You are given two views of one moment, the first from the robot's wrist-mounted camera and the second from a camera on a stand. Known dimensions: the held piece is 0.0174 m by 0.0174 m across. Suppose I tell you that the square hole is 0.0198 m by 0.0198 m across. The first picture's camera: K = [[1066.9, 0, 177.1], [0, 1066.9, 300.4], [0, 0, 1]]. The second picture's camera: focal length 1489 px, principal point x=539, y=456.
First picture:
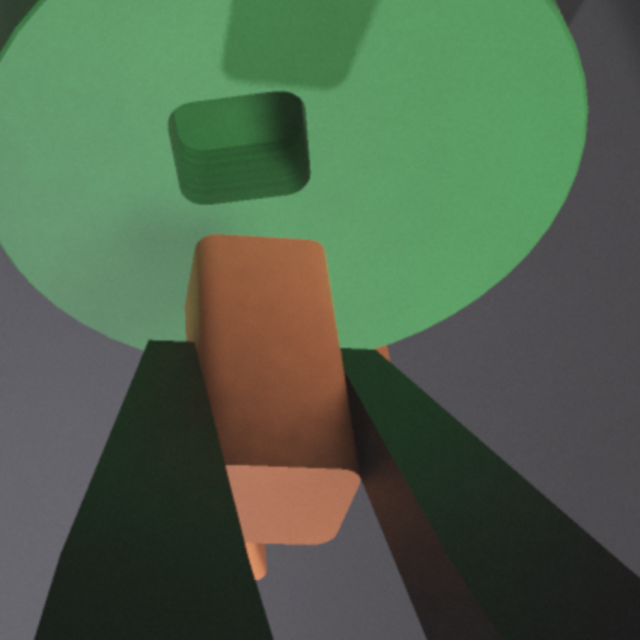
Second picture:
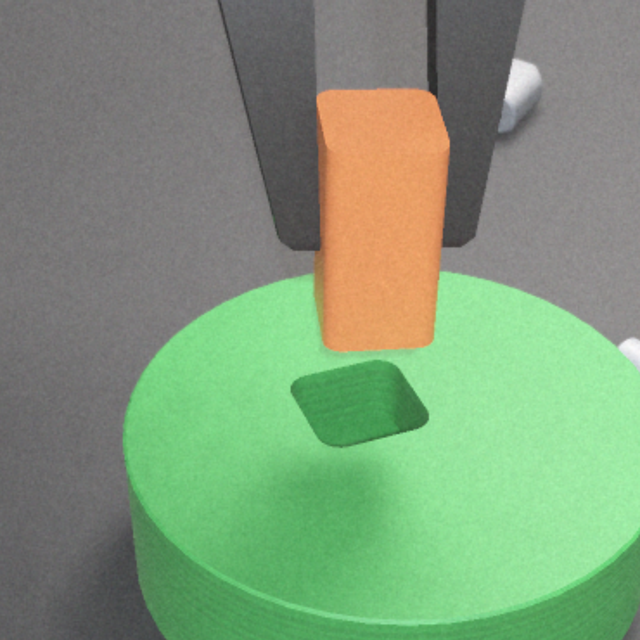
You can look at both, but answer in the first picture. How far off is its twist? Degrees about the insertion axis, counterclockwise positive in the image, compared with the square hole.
-15

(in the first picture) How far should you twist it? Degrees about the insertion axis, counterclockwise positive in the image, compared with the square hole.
+15

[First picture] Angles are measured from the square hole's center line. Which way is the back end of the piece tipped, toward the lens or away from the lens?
Away from the lens

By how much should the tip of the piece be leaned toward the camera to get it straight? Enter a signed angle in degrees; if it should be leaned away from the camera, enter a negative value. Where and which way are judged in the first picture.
-2°

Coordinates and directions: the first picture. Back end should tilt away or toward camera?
toward

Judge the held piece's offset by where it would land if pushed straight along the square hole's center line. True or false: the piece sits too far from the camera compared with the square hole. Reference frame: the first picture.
True
